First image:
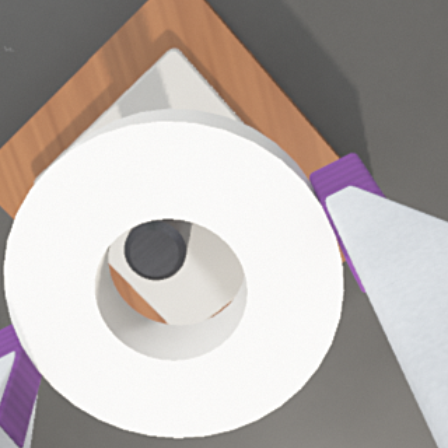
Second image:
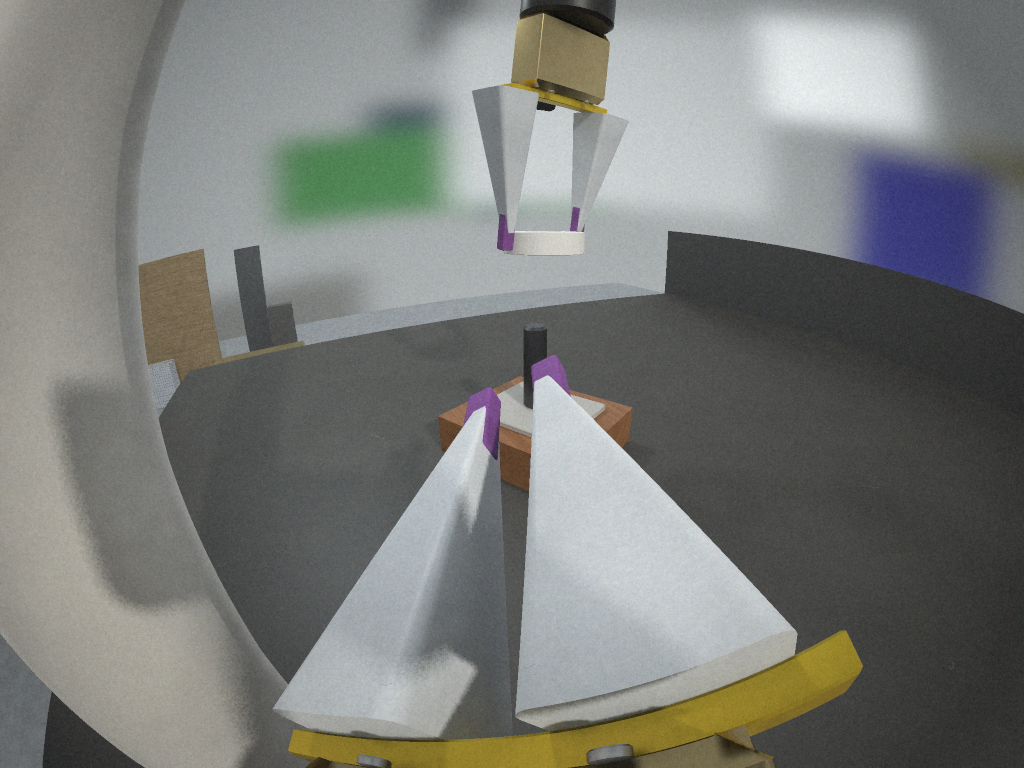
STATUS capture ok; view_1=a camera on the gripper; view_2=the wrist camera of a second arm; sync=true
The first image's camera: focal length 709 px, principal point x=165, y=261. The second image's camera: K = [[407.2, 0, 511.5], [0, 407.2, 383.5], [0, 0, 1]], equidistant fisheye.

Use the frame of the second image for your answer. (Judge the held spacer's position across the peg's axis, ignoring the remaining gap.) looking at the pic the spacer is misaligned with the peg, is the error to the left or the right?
to the right
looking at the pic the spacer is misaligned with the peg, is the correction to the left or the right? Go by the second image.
to the left
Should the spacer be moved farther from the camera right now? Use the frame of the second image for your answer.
No
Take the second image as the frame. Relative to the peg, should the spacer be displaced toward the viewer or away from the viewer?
Toward the viewer
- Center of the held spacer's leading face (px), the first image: x=176, y=262
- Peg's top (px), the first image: x=154, y=253
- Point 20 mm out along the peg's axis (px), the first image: x=145, y=280
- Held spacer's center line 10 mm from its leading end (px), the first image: x=172, y=281
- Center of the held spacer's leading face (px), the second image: x=543, y=252
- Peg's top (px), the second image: x=535, y=325
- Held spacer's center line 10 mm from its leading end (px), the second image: x=543, y=238
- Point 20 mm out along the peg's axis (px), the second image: x=535, y=298
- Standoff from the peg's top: 51 mm
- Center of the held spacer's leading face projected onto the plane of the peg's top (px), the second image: x=543, y=319
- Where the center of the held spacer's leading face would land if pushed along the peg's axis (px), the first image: x=191, y=196
